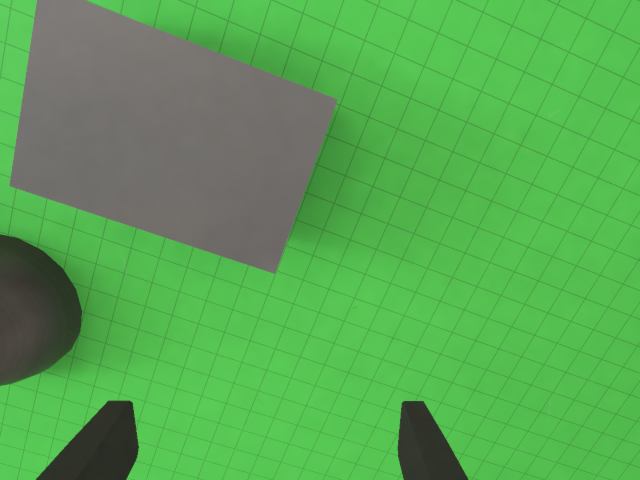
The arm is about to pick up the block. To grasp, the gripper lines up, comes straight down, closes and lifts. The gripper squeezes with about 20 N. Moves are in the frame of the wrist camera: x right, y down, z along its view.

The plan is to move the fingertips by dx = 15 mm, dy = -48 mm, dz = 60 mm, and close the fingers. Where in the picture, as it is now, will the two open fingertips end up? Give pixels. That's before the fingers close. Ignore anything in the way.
(240, 237) and (407, 239)

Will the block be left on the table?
Yes.

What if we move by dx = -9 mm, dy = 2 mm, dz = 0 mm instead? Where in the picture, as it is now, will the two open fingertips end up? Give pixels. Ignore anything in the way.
(101, 434) and (365, 434)

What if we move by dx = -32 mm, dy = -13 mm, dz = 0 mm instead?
(9, 375) and (275, 377)

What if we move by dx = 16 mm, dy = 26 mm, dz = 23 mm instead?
(221, 474) and (436, 474)
